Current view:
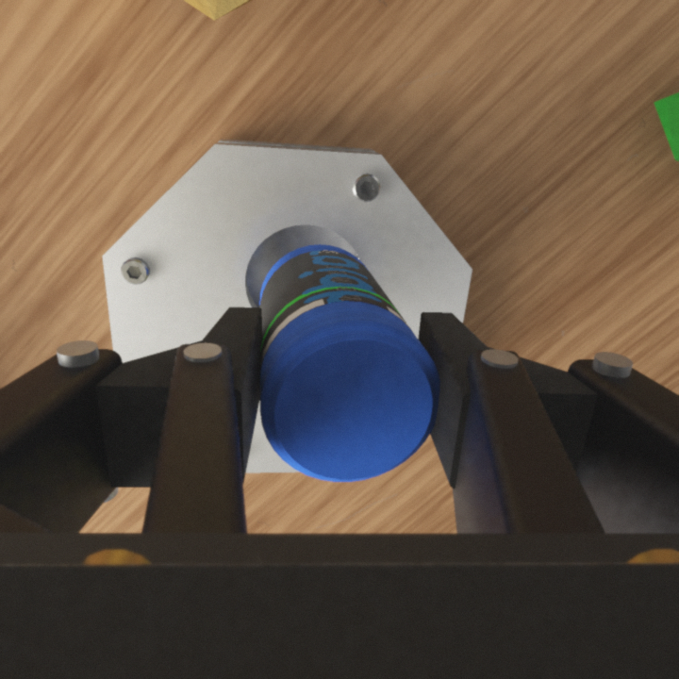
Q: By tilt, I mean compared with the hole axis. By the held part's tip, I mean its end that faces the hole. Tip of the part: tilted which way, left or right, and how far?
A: 2° to the left

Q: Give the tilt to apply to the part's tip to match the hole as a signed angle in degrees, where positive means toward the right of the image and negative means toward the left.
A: +2°

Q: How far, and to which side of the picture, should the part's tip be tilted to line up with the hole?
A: 2° to the right

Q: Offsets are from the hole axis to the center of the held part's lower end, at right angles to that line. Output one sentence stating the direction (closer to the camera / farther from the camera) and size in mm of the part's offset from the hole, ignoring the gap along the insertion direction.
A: The part is 2 mm farther from the camera.

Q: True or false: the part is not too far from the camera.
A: False

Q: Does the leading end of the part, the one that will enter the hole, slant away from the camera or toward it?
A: away

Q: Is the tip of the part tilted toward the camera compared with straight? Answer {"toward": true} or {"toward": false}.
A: {"toward": false}

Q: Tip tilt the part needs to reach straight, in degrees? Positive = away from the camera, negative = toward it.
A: -2°

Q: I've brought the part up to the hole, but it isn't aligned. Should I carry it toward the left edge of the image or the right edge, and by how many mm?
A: The left edge, 2 mm

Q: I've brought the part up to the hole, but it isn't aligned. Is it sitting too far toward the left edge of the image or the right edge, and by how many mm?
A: The right edge, 2 mm
